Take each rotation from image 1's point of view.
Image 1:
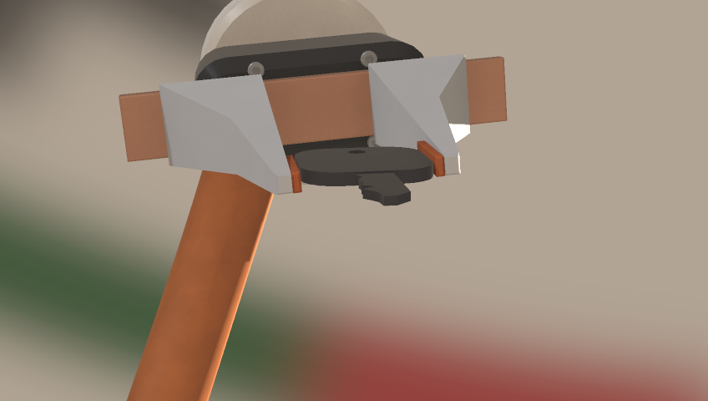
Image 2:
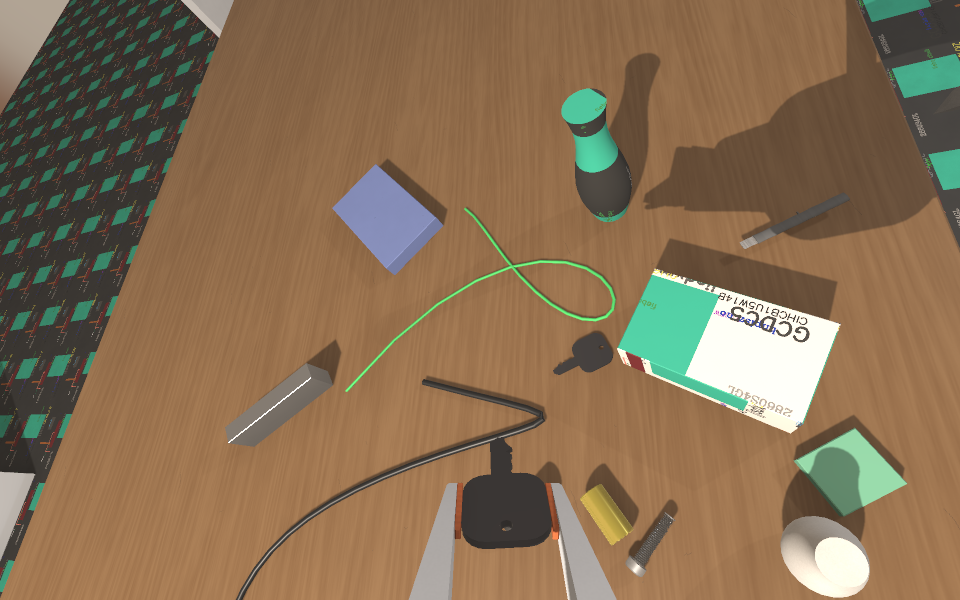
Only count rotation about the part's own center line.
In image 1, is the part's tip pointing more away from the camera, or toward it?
toward

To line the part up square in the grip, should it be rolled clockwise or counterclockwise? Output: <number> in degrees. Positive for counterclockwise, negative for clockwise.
4
